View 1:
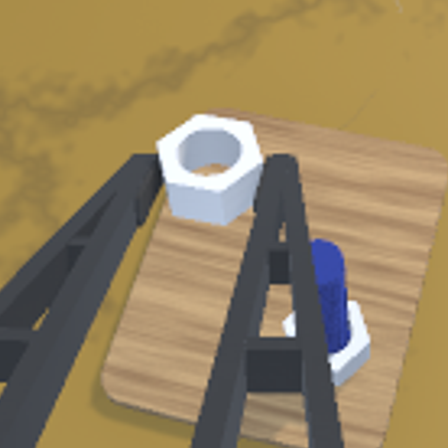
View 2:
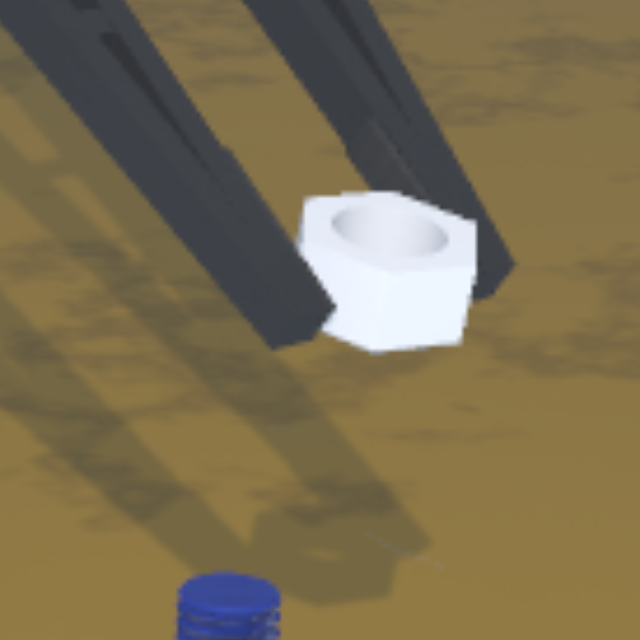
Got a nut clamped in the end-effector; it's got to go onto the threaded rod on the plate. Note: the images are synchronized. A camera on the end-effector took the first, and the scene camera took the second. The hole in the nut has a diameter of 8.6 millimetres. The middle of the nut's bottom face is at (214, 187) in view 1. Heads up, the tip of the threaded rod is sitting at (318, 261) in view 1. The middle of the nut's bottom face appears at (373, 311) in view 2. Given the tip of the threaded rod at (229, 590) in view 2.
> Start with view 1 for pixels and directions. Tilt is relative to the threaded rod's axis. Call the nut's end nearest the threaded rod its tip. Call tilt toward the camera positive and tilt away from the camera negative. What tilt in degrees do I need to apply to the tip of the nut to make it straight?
-11.2°
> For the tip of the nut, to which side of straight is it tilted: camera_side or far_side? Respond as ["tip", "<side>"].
["tip", "camera_side"]
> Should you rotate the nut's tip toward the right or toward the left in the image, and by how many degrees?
Toward the right, 2.7°
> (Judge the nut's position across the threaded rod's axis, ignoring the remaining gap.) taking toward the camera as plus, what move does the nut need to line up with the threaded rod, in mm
+3.1 mm
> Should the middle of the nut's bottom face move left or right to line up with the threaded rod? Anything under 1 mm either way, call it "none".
Right
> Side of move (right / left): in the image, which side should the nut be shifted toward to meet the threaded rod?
Right
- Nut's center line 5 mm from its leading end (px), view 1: (210, 161)
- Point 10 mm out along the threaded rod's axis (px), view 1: (314, 227)
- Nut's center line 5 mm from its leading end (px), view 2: (385, 252)
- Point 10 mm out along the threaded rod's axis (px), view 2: (234, 468)
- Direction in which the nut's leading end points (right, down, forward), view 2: [-0.06, 0.86, 0.51]
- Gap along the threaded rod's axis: 20.1 mm
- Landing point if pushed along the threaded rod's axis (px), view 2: (359, 556)
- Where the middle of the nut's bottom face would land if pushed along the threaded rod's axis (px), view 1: (230, 257)
